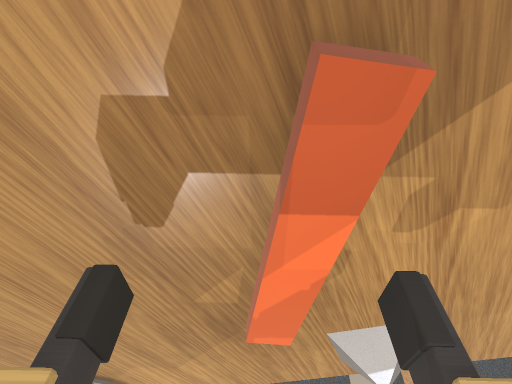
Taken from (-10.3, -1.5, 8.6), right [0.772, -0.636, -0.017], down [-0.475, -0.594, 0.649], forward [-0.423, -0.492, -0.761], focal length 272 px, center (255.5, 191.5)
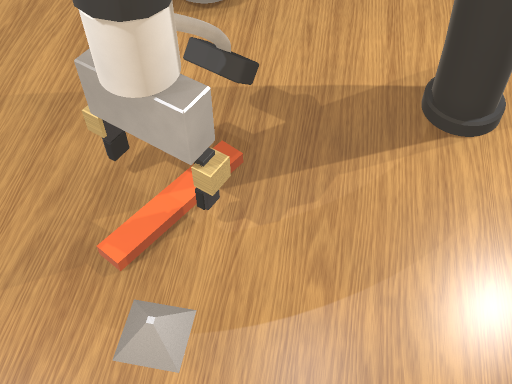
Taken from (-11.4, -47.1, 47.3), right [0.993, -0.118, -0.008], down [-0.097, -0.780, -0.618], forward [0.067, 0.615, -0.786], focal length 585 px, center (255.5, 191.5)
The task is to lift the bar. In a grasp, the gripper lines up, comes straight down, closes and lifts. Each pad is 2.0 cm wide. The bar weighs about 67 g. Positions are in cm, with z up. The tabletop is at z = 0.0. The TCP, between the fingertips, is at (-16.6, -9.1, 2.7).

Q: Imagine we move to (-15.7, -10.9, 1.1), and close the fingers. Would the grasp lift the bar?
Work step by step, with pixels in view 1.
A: Open fingertips: (186, 260) and (408, 265)
Their height above the table: 1.1 cm
Way in: clear.
The fingers overlap it by 0.4 cm from their tips.
Width at the pads: 3.1 cm
Once gripped, the pads press on it about 5° from head-on.
Weight: about 67 g
Center of mass: (296, 255), 0.1 cm horizontally from the middle of where it's gripped
The pads can hold that.
Answer: Yes.

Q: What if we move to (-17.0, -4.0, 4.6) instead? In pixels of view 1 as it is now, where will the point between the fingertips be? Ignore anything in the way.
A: (121, 271)

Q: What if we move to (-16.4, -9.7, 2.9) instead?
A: (269, 293)

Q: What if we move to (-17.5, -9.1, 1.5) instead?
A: (241, 265)

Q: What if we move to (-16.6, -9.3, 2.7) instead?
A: (259, 286)

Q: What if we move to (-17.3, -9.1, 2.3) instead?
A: (242, 280)

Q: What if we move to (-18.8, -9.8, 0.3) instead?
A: (232, 261)
